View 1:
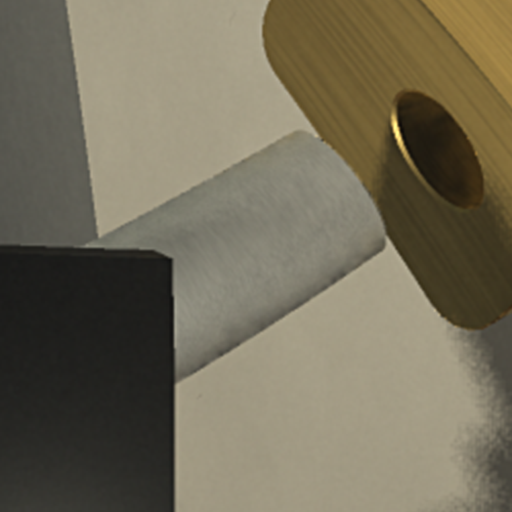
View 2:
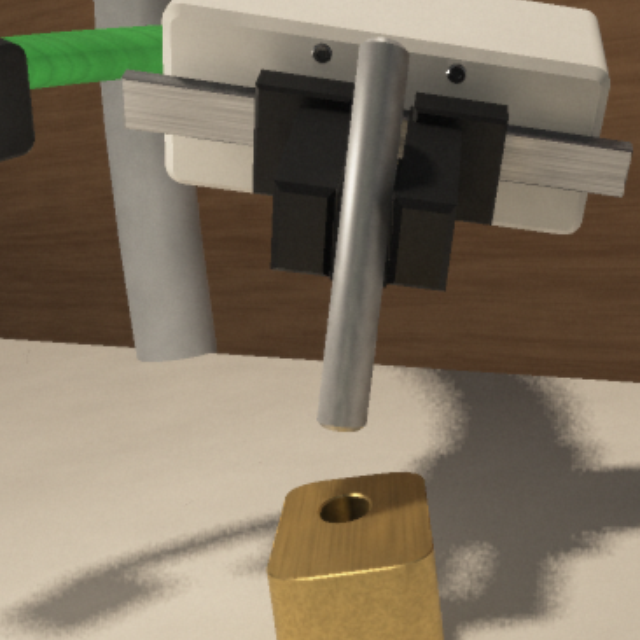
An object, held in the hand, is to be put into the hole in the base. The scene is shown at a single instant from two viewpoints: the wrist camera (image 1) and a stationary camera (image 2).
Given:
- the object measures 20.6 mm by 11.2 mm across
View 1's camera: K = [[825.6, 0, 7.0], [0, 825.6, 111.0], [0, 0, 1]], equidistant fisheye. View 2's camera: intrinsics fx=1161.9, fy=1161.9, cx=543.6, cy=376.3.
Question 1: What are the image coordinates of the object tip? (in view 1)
(343, 186)

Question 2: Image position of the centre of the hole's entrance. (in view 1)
(436, 150)

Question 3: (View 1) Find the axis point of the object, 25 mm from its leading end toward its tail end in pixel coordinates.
(194, 276)

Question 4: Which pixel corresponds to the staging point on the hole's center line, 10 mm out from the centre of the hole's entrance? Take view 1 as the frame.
(392, 164)

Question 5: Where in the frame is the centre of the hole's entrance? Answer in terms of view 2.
(344, 507)

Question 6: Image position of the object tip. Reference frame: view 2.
(341, 427)

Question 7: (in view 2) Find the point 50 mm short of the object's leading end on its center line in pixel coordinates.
(366, 207)

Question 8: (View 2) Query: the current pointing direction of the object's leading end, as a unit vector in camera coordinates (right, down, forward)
[-0.12, 0.99, 0.06]

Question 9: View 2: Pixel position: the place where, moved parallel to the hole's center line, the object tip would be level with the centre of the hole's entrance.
(351, 506)

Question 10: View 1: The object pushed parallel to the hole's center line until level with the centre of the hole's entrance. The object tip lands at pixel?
(431, 157)

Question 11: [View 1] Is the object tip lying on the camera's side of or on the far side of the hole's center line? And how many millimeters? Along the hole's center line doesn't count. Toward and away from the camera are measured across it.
far side, 1 mm

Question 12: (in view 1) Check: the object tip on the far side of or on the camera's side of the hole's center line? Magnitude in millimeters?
far side, 1 mm

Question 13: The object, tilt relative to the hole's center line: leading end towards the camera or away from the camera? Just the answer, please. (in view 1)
towards

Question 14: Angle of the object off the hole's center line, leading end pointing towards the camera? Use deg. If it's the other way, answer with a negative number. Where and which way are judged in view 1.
9.0

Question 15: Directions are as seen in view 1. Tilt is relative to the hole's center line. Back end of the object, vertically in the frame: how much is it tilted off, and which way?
12.2°, down

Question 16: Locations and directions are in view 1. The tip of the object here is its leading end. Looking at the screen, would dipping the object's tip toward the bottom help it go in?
Yes

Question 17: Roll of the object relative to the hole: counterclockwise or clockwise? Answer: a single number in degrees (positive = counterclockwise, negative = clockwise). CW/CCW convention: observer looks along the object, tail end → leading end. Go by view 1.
-1.6

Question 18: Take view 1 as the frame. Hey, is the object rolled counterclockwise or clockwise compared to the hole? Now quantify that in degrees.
clockwise, 1.6°

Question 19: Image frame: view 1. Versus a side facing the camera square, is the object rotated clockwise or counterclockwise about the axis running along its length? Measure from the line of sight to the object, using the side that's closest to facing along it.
counterclockwise

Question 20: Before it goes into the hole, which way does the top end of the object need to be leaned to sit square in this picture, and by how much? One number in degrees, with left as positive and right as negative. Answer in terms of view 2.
13.6°

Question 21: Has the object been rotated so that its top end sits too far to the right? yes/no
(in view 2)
yes
